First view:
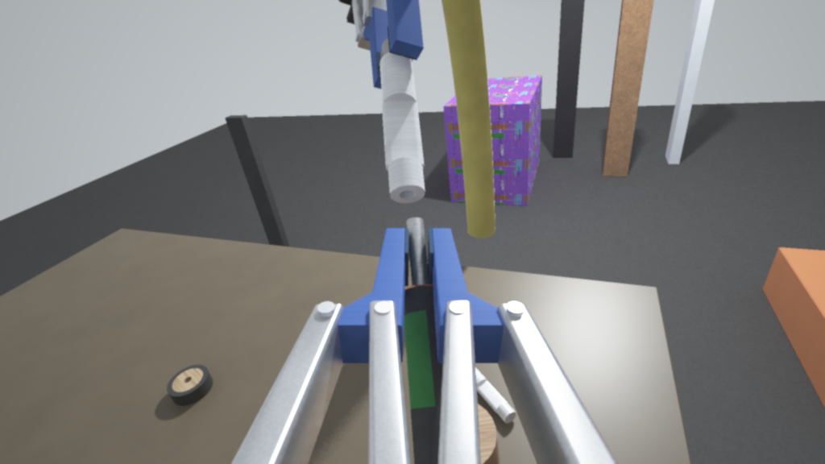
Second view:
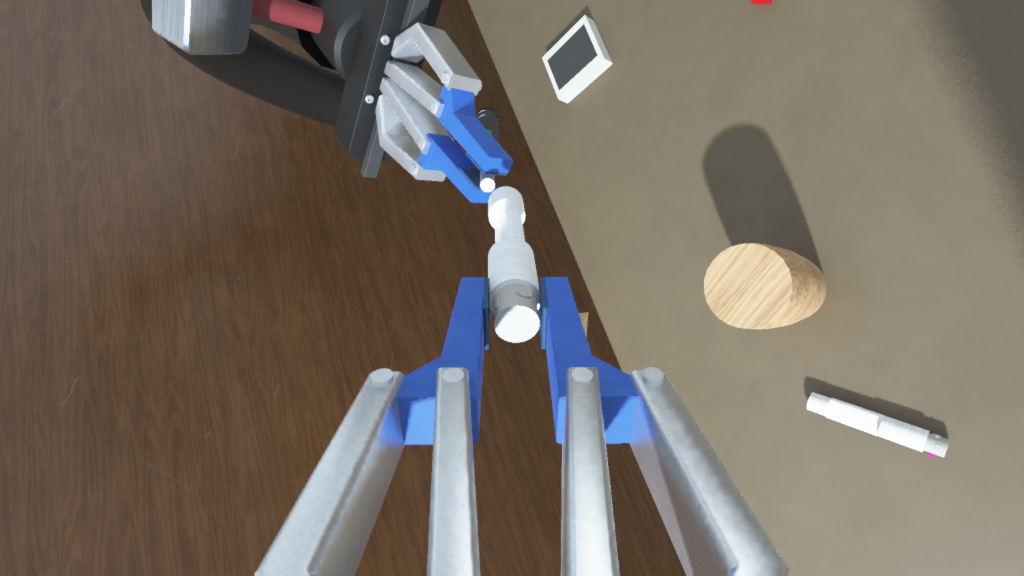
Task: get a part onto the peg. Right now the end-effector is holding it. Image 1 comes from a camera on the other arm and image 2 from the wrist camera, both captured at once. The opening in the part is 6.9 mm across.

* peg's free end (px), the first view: (414, 221)
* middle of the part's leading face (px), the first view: (407, 194)
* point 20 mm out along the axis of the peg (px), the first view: (410, 176)
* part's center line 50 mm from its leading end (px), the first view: (399, 102)
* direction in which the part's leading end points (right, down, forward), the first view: [0.08, 0.90, -0.43]
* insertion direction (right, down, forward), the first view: [0.08, 0.90, -0.43]
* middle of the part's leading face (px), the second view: (505, 202)
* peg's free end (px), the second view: (487, 185)
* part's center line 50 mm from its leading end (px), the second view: (511, 260)
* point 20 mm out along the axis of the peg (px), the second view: (487, 203)
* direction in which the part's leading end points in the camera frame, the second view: [-0.05, -0.53, 0.84]
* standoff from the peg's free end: 16.2 mm
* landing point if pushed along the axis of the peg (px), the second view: (504, 188)
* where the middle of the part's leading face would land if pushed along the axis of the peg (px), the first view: (410, 230)
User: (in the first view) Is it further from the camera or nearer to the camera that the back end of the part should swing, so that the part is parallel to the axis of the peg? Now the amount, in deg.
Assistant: 0 degrees
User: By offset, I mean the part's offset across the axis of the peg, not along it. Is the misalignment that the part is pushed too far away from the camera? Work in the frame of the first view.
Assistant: Yes
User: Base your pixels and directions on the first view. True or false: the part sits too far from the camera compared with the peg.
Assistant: True
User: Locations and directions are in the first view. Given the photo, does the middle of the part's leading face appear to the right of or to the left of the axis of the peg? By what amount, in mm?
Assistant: left, 1.9 mm
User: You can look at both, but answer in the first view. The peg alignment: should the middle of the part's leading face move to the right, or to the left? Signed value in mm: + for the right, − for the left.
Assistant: +1.9
